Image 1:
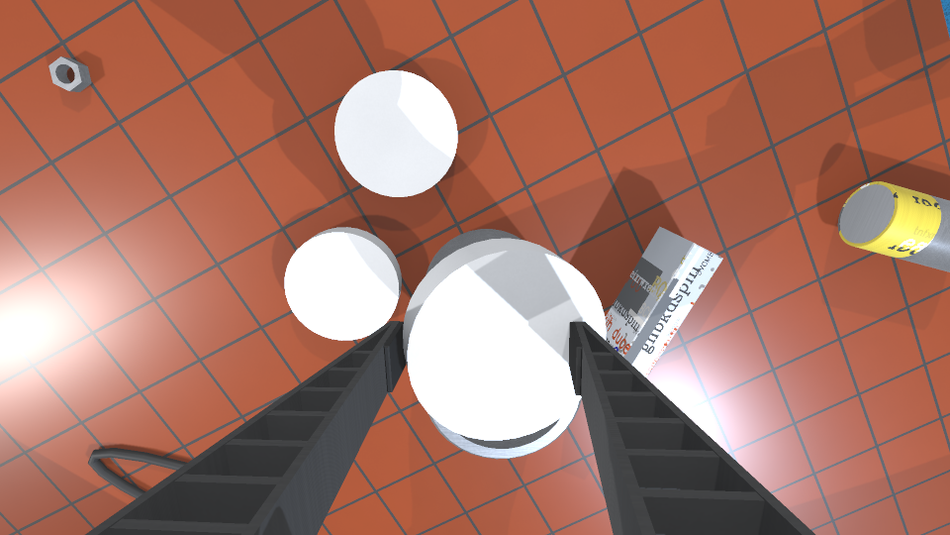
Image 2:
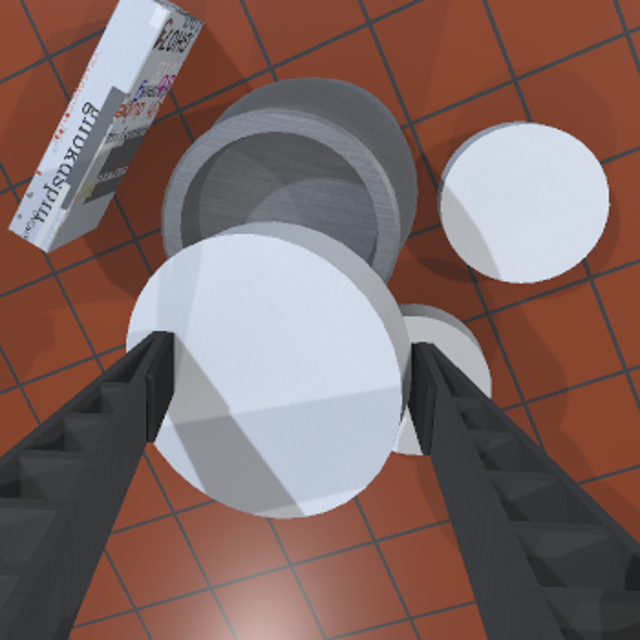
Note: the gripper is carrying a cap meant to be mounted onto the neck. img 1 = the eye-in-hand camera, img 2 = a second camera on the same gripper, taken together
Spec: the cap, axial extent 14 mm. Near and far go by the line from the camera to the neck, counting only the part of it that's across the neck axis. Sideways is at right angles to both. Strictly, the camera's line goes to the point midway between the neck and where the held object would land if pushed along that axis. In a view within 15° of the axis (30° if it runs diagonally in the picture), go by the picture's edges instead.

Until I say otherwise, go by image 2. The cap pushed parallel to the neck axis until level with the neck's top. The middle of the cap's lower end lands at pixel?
(283, 339)
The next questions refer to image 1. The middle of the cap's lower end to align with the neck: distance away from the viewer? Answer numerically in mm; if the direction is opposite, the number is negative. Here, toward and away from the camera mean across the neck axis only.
+24.6
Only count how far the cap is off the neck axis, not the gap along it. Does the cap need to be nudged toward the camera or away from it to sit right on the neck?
Away from it
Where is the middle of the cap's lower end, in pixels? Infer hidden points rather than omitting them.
(497, 330)
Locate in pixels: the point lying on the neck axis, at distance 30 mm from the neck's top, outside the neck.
(514, 447)
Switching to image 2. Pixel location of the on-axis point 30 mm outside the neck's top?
(249, 273)
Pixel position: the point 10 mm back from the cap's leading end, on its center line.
(260, 372)
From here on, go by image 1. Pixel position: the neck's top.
(504, 391)
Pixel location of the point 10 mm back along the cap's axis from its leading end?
(507, 344)
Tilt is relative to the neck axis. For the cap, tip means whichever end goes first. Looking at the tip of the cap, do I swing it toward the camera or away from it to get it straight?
Away
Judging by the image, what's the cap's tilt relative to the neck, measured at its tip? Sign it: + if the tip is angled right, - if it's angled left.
-11°
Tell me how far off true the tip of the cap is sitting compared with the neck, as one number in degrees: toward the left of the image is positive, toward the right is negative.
11°
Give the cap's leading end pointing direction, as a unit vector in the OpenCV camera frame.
[-0.23, -0.28, 0.93]
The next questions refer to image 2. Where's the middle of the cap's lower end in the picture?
(278, 353)
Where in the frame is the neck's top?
(277, 231)
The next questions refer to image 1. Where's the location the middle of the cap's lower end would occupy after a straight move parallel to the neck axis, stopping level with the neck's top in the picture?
(495, 321)
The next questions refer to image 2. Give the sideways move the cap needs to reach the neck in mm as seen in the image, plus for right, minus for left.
-11.4 mm
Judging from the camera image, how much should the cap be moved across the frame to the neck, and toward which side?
11.4 mm toward the left
